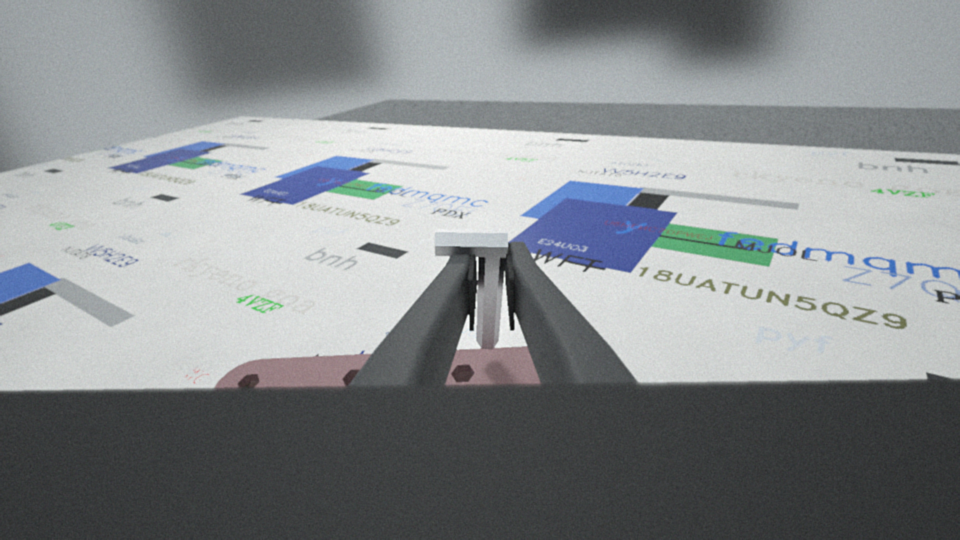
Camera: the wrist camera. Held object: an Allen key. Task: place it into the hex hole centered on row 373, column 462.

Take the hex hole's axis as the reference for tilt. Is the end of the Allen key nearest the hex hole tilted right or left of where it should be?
left

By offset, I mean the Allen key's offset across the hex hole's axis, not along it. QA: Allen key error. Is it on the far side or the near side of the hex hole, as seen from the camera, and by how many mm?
Far side, 4.1 mm

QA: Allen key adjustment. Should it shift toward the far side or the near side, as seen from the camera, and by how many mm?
Near side, 4.1 mm

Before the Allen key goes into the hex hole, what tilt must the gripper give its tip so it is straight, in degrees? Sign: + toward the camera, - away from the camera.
+3°

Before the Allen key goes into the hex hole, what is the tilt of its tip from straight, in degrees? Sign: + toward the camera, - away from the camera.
-3°

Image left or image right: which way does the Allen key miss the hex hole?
Image right
